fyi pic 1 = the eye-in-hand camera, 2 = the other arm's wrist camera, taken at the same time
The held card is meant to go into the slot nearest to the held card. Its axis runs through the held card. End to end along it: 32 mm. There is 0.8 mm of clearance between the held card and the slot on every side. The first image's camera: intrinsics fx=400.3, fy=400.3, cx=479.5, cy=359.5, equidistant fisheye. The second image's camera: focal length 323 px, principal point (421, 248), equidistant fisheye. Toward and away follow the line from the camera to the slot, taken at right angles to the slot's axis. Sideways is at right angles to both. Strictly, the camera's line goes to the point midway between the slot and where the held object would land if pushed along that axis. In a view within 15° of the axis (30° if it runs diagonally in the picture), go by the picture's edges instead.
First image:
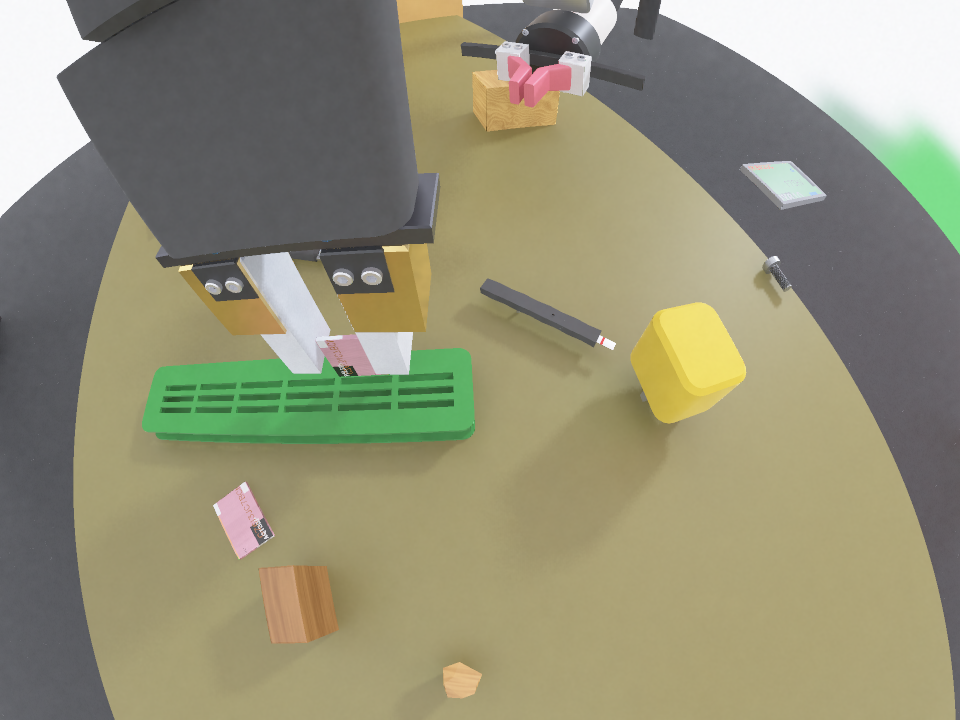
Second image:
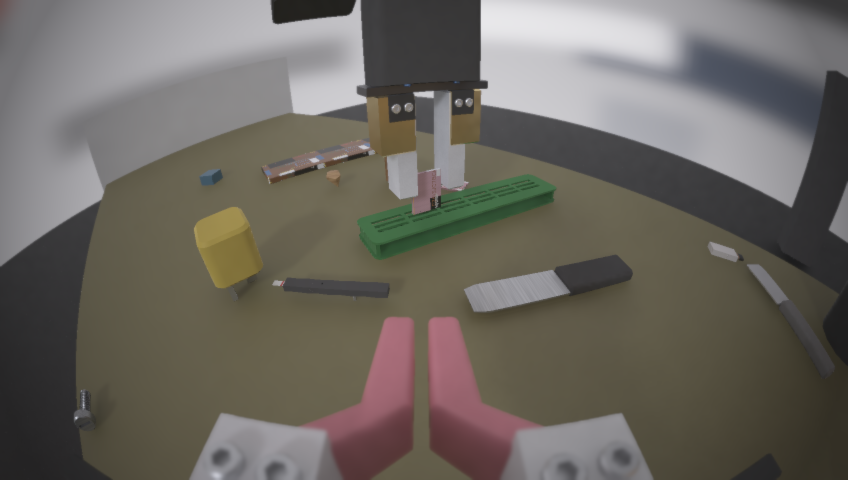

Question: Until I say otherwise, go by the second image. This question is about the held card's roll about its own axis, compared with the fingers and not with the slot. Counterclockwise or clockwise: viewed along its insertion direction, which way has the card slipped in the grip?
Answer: It has slipped counterclockwise in the grip.
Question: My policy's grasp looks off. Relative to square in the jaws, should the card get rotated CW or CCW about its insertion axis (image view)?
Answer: CW
